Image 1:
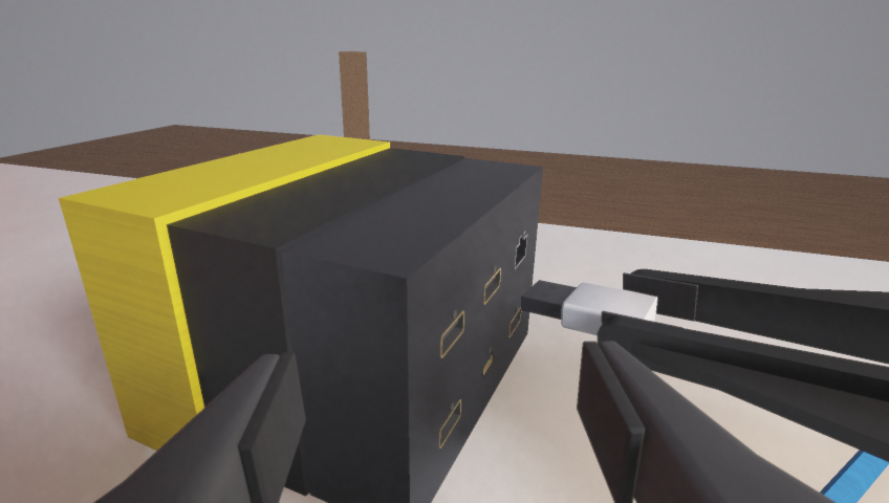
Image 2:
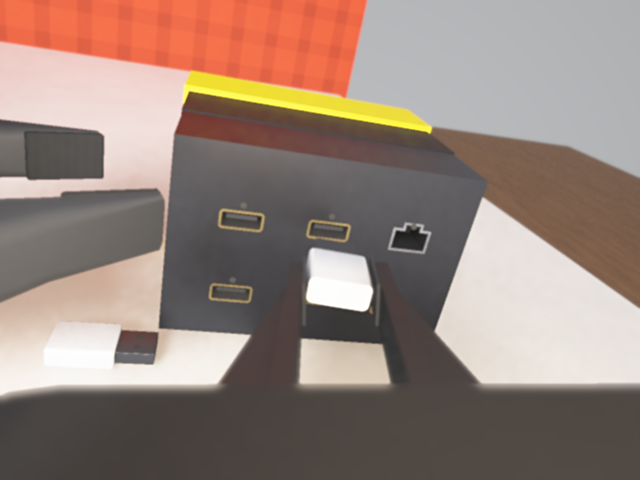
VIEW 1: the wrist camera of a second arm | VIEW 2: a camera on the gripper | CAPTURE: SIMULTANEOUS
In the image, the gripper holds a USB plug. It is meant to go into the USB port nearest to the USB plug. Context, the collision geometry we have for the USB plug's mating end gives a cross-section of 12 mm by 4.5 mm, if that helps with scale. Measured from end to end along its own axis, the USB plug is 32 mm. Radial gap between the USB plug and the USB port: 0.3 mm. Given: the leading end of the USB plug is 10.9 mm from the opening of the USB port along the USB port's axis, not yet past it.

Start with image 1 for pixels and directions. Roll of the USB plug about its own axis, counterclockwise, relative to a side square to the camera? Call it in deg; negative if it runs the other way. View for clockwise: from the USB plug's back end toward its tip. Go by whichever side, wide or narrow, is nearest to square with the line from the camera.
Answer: 28
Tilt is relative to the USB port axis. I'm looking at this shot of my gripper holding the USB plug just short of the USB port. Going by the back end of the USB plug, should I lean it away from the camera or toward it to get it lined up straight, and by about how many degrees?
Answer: Away from the camera, 10°
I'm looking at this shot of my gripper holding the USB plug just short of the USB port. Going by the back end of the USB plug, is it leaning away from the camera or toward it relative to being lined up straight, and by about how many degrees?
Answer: Toward the camera, 10°
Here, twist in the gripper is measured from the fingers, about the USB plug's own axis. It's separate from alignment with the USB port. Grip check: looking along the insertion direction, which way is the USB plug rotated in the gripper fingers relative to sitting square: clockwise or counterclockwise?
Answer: Clockwise
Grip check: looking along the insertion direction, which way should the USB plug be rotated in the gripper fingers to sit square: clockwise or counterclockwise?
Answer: Counterclockwise
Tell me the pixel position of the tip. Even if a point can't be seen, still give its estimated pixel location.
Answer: (529, 294)
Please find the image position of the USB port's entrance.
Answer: (492, 285)
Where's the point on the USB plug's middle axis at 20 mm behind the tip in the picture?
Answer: (602, 310)
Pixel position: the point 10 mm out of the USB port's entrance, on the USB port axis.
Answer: (526, 293)
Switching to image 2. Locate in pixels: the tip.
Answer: (334, 247)
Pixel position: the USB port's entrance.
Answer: (328, 231)
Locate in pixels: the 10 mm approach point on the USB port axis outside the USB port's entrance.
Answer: (333, 245)
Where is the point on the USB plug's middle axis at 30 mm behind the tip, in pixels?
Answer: (339, 291)
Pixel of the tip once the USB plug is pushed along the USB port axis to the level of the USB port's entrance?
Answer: (328, 231)
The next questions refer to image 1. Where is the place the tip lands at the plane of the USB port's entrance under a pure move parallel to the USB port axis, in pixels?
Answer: (492, 286)
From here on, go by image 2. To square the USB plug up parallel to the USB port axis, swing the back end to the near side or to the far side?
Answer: Far side
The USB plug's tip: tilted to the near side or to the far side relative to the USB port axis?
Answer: Far side
